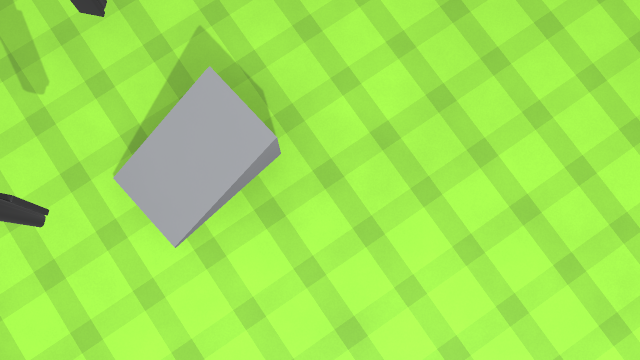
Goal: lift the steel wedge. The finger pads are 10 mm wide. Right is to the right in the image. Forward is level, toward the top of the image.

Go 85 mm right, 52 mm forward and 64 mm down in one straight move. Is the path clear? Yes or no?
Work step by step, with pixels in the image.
Path of the gripper's tip: (65, 108) to (293, 46)
Height above the table: 73 mm to 9 mm
After 89 mm, a finger hits the steel wedge at (236, 142).
Answer: No
